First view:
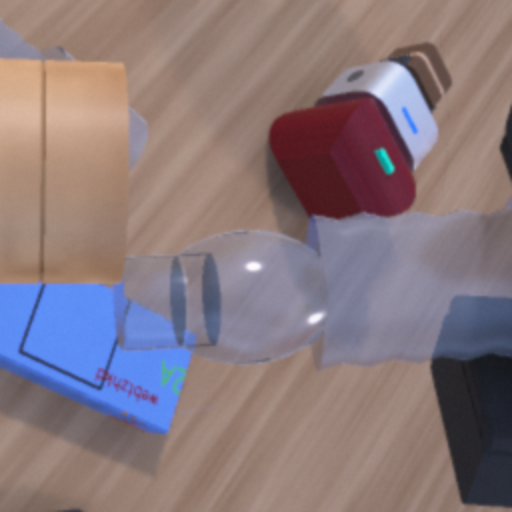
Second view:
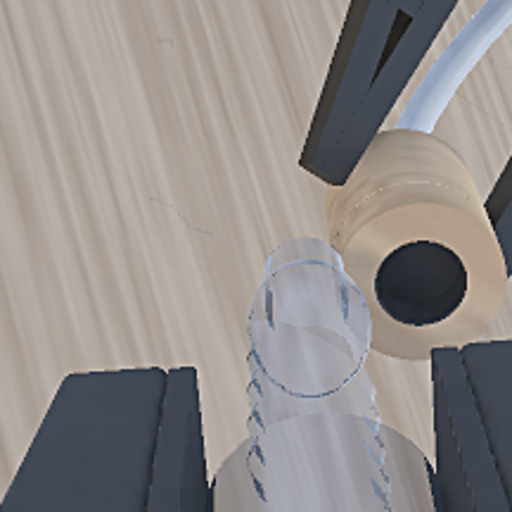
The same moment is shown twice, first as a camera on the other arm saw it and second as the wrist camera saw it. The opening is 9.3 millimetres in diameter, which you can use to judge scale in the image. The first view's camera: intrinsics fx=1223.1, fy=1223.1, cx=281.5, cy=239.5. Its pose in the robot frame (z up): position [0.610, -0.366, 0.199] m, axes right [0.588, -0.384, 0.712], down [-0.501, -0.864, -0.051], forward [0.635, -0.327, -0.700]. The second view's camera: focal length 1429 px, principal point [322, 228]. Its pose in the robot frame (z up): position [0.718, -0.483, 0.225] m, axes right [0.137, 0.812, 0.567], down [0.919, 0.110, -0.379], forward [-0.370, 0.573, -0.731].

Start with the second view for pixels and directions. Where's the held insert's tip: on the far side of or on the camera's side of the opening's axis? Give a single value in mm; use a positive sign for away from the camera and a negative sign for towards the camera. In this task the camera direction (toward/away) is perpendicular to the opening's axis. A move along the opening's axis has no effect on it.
-4
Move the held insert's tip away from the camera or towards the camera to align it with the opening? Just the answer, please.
away
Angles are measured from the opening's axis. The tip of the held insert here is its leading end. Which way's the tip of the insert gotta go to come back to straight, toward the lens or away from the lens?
Away
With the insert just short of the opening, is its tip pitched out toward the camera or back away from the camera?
Out toward the camera
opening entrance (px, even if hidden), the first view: [120, 174]
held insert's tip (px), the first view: [119, 304]
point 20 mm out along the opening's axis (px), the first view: [355, 178]
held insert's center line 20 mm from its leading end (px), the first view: [339, 292]
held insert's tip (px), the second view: [304, 270]
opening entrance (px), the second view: [421, 283]
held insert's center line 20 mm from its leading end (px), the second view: [313, 376]
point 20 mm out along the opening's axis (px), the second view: [444, 375]
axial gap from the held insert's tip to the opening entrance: 0 mm
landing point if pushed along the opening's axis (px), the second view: [304, 268]
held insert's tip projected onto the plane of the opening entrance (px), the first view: [113, 304]
